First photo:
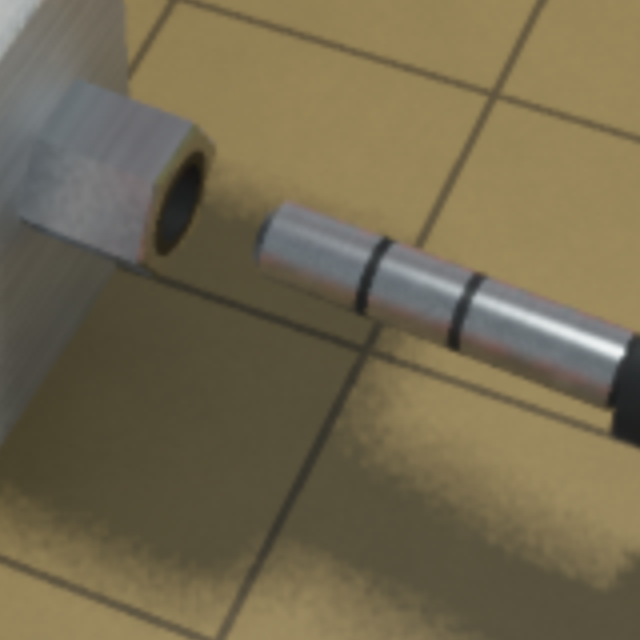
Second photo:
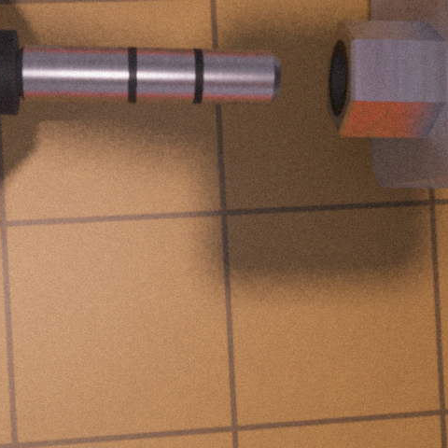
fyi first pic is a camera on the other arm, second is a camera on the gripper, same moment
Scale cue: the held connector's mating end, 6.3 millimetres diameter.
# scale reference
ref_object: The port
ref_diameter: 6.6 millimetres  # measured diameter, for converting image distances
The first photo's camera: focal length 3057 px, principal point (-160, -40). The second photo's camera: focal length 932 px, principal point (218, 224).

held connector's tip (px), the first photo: (265, 234)
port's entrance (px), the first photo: (180, 203)
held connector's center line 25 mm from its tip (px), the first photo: (570, 351)
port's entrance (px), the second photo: (338, 78)
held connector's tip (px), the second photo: (277, 77)
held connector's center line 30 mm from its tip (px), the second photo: (16, 72)
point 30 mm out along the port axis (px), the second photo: (82, 73)
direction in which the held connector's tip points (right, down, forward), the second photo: [0.99, 0.00, 0.12]
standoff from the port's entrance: 7.3 mm
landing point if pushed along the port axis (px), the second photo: (338, 79)
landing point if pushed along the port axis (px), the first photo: (181, 202)
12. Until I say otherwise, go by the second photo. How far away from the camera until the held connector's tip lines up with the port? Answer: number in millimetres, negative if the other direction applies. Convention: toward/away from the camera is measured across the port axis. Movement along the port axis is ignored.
0.0
